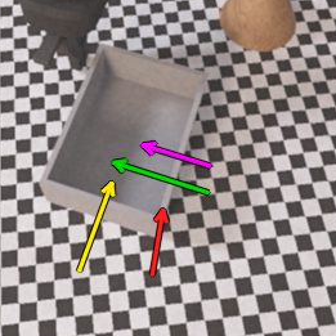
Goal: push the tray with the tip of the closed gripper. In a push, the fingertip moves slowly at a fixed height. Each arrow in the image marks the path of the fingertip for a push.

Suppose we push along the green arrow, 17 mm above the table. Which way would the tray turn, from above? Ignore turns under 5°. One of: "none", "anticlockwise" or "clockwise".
clockwise
